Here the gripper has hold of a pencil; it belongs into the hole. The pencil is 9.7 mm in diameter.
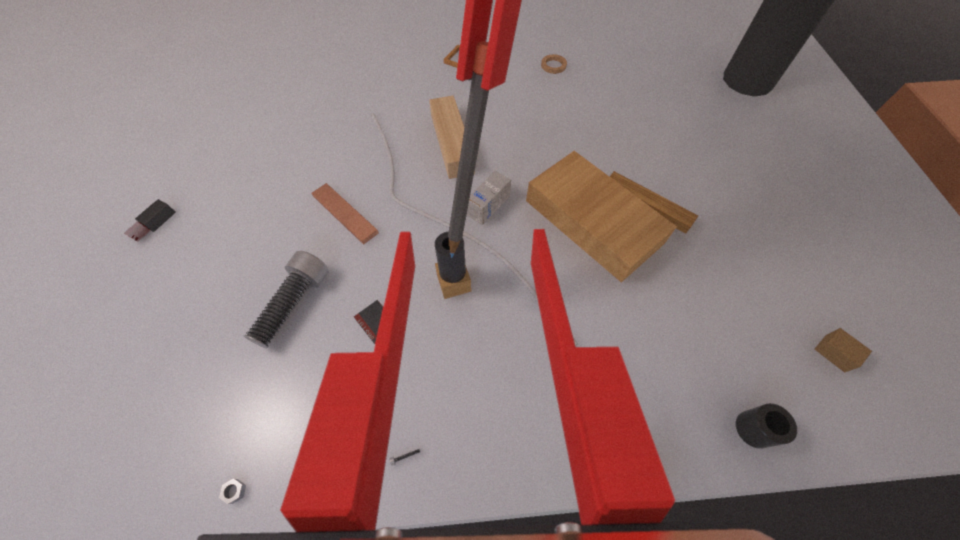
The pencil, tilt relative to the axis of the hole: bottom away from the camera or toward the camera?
toward
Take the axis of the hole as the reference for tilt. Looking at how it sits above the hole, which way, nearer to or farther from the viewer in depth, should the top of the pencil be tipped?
Toward the viewer
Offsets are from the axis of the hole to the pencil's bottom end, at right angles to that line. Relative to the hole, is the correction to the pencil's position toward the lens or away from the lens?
Away from the lens
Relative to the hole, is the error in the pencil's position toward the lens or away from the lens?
Toward the lens
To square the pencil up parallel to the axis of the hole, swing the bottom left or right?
right
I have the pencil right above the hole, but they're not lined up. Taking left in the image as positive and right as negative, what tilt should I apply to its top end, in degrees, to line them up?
12°
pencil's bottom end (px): [451, 257]
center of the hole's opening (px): [449, 243]
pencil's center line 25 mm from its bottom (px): [456, 227]
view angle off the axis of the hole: 33°
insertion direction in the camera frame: [0.01, 0.49, 0.87]
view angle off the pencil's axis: 50°
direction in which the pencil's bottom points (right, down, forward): [-0.16, 0.74, 0.66]
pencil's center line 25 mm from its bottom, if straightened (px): [449, 236]
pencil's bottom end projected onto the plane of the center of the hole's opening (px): [452, 264]
